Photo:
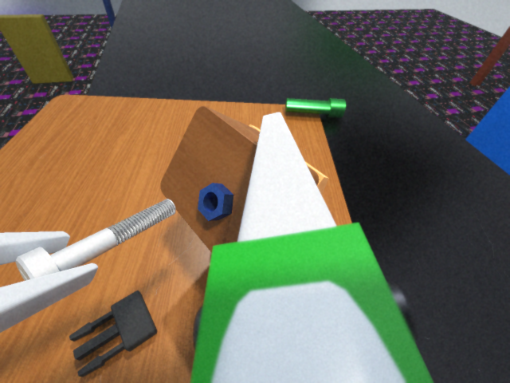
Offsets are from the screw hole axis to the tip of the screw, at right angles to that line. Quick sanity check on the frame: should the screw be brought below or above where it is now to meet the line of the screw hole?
Above
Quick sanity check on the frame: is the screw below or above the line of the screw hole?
Below
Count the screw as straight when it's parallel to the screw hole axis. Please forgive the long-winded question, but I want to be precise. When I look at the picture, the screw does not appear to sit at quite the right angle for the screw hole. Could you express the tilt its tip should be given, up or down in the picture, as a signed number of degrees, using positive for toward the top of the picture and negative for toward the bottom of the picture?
-24°
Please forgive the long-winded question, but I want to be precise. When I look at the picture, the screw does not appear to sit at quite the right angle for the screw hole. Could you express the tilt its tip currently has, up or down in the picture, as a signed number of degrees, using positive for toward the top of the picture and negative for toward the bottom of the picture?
+24°
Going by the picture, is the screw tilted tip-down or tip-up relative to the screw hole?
tip-up
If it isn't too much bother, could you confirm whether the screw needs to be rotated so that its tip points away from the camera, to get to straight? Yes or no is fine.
Yes
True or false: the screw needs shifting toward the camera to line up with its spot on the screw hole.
True
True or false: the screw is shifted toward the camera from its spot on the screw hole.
False
